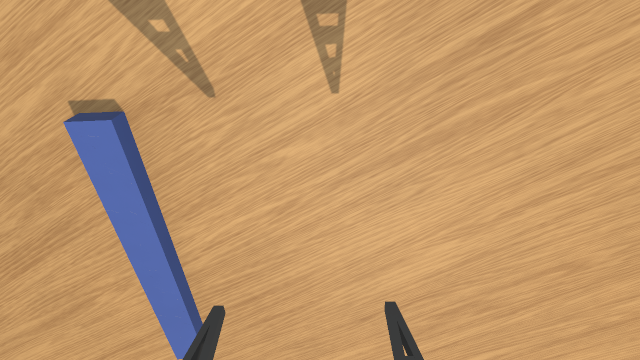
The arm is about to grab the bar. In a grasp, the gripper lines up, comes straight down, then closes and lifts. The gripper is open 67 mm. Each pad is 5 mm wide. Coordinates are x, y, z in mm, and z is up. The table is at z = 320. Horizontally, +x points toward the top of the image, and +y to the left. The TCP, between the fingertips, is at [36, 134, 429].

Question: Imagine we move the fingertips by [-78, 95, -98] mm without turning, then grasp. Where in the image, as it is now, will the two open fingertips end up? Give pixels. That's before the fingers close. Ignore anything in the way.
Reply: [149, 267] and [233, 265]

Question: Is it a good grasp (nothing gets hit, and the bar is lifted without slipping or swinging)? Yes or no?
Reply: No
